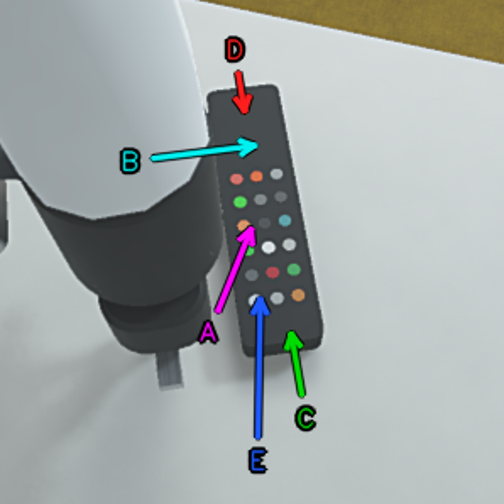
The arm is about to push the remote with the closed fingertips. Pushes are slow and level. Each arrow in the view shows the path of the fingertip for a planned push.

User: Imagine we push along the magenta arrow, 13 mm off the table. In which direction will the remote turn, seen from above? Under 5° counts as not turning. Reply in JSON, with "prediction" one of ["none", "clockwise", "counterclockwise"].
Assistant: {"prediction": "counterclockwise"}
